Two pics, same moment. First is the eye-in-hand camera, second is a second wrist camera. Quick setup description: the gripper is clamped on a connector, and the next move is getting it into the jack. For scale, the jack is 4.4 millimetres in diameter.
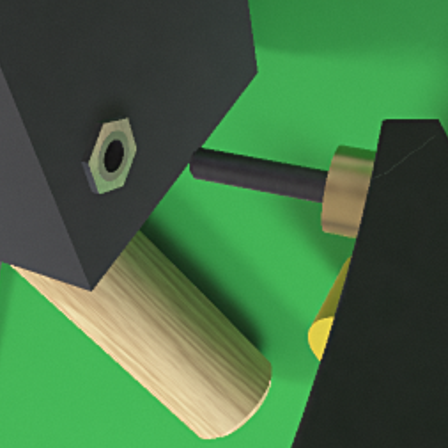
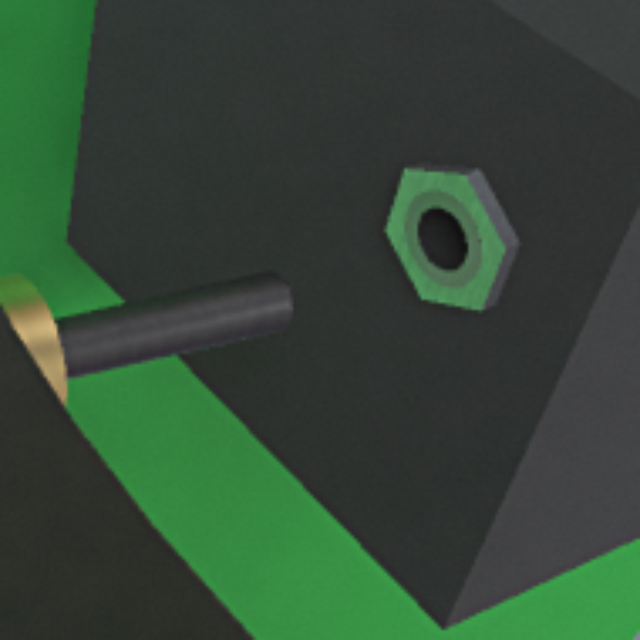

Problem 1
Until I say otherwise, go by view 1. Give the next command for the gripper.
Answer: Tilt the connector's back end 4° down in the image and 8° toward the camera, pivoting on its tip. Move the connector 0.18 cm down in the image. Then slide it straight in.
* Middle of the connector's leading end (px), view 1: (193, 162)
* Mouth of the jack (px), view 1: (113, 155)
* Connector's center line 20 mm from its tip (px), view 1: (349, 191)
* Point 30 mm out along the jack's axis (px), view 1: (326, 212)
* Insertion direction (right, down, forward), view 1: [-0.91, -0.26, 0.33]
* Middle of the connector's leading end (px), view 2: (282, 299)
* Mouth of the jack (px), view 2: (442, 239)
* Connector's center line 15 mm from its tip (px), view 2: (71, 347)
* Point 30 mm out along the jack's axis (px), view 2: (51, 397)
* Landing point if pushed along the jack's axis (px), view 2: (424, 242)
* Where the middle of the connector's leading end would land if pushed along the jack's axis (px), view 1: (116, 142)
